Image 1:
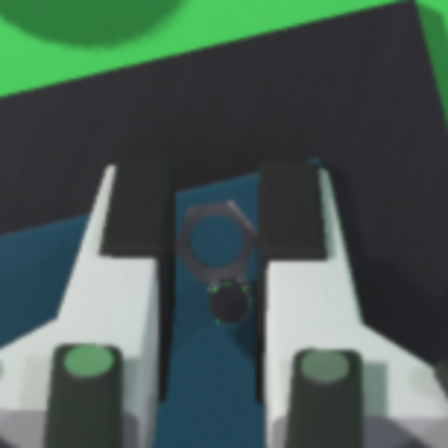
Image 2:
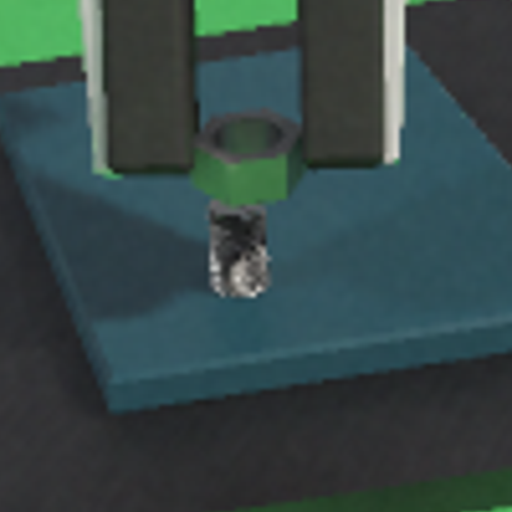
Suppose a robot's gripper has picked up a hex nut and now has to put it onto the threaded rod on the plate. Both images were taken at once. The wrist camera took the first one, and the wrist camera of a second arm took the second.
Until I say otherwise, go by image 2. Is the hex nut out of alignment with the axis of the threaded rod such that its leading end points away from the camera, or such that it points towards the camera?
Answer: away
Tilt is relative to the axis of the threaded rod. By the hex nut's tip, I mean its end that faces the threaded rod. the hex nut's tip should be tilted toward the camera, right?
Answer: yes
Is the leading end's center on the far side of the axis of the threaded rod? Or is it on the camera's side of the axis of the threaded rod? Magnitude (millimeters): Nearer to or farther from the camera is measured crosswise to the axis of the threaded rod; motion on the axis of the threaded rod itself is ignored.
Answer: camera's side, 9.6 mm
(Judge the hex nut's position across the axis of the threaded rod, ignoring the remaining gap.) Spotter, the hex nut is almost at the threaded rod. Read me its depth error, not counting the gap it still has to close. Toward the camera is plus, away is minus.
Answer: +9.6 mm
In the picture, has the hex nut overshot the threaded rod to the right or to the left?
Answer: It has overshot to the right.
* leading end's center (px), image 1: [216, 240]
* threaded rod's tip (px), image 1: [229, 303]
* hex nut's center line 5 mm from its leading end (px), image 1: [215, 241]
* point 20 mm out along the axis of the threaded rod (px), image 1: [228, 335]
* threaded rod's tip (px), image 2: [236, 203]
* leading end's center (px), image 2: [250, 180]
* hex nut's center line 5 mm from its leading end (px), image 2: [247, 136]
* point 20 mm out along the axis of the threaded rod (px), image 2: [226, 20]
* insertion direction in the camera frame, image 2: [0.13, 0.87, 0.47]
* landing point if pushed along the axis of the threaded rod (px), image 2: [253, 243]
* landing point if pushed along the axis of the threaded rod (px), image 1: [217, 233]
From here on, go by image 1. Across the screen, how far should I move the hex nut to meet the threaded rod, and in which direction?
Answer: 1.7 mm to the right
